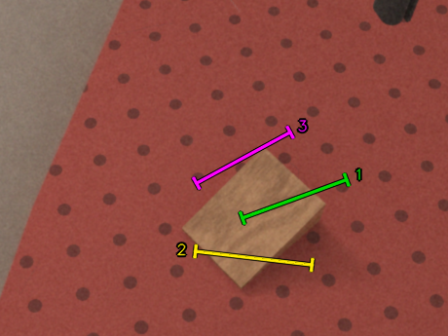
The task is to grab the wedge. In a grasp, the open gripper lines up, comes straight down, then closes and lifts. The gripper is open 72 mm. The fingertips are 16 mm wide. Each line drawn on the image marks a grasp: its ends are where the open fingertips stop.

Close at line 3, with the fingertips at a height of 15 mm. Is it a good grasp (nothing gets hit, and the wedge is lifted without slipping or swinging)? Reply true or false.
false
